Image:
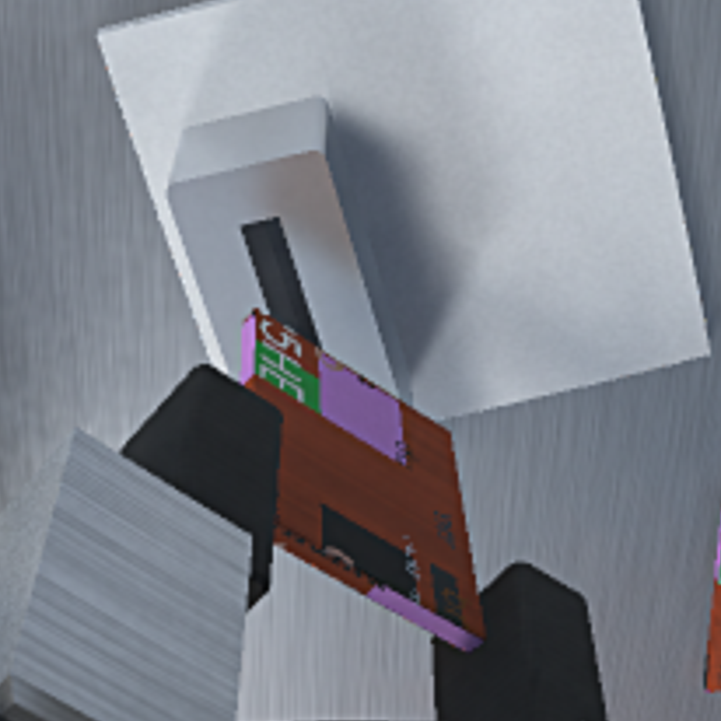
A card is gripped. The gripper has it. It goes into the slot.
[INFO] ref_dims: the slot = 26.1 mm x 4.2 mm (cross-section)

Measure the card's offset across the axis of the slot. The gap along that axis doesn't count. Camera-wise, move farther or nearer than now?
Farther
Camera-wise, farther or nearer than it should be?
Nearer
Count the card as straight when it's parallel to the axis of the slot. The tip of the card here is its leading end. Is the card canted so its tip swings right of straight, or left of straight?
Left
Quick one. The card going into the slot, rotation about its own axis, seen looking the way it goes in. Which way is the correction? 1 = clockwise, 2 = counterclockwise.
1
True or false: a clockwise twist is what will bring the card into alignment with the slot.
True
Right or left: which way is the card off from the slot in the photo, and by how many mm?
Right, 6 mm
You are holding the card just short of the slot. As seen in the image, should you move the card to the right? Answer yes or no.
No
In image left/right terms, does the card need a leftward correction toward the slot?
Yes
